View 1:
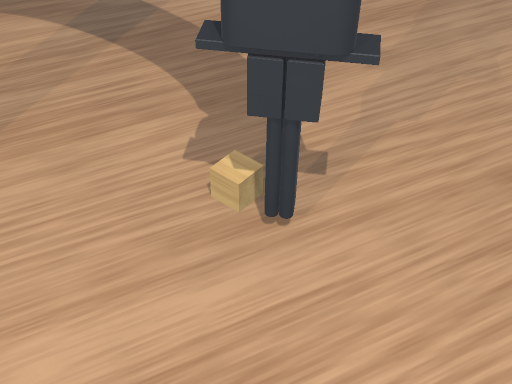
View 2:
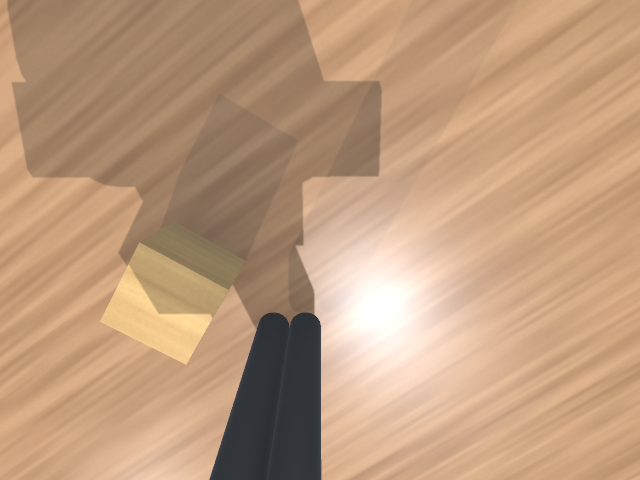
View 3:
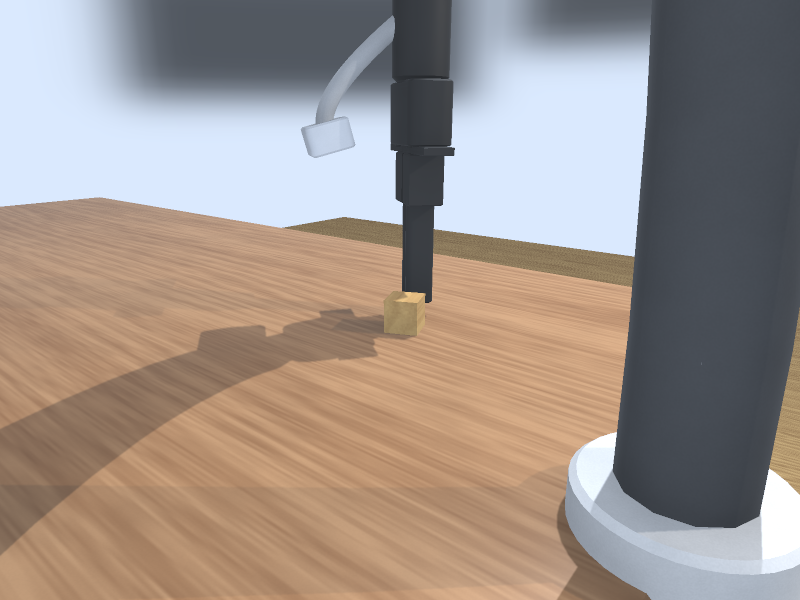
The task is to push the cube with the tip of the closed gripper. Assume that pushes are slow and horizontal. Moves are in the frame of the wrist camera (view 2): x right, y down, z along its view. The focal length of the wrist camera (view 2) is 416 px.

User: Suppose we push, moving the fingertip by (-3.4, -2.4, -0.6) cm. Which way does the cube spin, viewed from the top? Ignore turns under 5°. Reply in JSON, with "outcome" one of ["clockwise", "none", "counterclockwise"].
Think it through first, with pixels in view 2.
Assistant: The push goes from (290, 344) to (179, 270).
In view 2, it goes mostly left.
The center of mass is at (179, 288).
The push's line passes above the center of mass.
Pushing left, above the center of mass, turns it counterclockwise.
Answer: {"outcome": "counterclockwise"}
